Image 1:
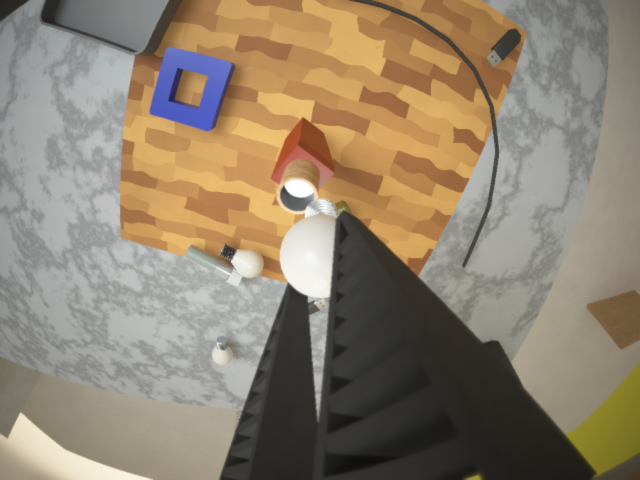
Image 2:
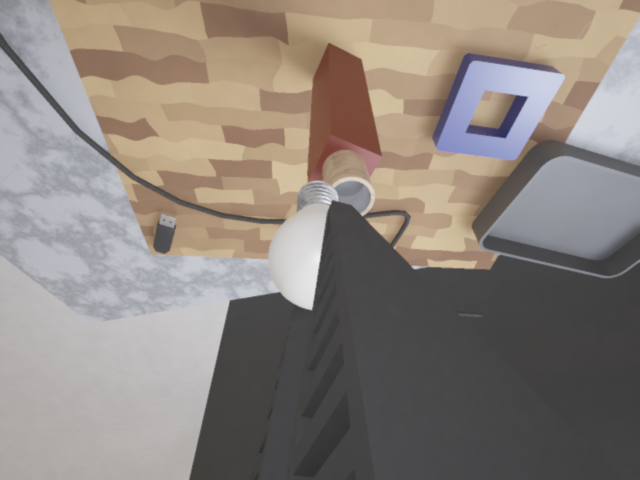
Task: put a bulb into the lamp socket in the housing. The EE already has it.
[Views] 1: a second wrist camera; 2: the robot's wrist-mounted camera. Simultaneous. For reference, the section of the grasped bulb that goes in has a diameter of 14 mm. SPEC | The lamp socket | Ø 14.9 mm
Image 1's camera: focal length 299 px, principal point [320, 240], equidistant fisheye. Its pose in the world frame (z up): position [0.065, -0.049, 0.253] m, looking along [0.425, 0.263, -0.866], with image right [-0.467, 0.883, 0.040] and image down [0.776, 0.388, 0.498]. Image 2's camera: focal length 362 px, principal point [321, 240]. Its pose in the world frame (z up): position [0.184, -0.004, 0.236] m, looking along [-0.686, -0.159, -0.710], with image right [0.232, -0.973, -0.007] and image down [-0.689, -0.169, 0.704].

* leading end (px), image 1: [321, 212]
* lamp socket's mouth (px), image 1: [297, 196]
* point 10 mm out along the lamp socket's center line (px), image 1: [294, 208]
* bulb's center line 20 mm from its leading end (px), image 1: [321, 238]
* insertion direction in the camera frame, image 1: [0.04, -0.58, 0.81]
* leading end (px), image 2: [317, 196]
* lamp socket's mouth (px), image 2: [350, 199]
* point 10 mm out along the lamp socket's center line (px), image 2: [353, 214]
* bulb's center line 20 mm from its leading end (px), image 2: [318, 234]
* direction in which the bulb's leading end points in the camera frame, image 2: [-0.02, -0.65, 0.76]
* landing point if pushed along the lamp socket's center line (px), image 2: [317, 192]
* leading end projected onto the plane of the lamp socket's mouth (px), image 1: [322, 208]
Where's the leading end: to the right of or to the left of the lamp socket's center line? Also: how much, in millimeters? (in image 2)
11.2 mm left
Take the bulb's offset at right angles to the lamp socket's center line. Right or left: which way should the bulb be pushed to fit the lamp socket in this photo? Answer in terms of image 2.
It should be pushed to the right.
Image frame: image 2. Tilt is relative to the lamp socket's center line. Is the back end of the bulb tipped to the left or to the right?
left
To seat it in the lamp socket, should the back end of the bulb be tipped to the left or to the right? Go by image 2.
right
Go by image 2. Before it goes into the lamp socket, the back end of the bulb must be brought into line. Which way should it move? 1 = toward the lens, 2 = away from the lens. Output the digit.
1
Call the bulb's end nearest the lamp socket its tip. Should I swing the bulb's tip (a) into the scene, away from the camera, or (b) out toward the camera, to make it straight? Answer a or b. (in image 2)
a
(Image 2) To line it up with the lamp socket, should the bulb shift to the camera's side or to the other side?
the other side
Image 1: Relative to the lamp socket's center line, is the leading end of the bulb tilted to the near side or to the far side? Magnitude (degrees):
2° to the far side
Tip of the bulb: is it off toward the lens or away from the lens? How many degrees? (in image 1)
Away from the lens, 2°
